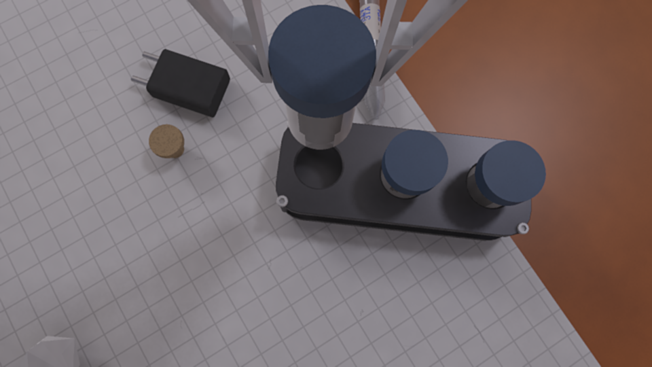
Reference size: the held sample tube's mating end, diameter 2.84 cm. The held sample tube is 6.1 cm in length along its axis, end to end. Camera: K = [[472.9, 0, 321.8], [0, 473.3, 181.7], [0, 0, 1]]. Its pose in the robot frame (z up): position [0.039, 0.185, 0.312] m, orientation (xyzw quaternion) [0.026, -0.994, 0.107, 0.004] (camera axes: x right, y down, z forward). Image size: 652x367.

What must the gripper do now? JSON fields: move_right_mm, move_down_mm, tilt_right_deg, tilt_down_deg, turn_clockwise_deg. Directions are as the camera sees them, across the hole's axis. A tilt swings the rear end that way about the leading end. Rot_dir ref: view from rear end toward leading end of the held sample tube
{"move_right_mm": 0.0, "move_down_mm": 0.0, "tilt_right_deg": 0, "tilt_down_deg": 0, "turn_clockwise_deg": 0}
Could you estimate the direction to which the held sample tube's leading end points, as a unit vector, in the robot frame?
[0.00, 0.00, -1.00]
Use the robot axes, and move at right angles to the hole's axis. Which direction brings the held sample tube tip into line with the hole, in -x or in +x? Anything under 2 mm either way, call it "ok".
ok
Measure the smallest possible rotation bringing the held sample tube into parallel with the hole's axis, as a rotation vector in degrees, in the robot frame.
[0, 0, 0]
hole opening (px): [319, 164]
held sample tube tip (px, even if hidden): [320, 119]
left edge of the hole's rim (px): [295, 164]
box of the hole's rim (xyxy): [295, 141, 342, 188]
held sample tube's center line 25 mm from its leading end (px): [320, 97]
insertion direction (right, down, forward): [-0.01, 0.21, 0.98]
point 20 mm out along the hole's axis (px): [319, 155]
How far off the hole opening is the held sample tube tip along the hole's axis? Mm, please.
Can't tell exactly from nearly end-on: about 67 to 97 mm. A look from the side would settle it.
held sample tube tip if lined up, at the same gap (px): [320, 119]
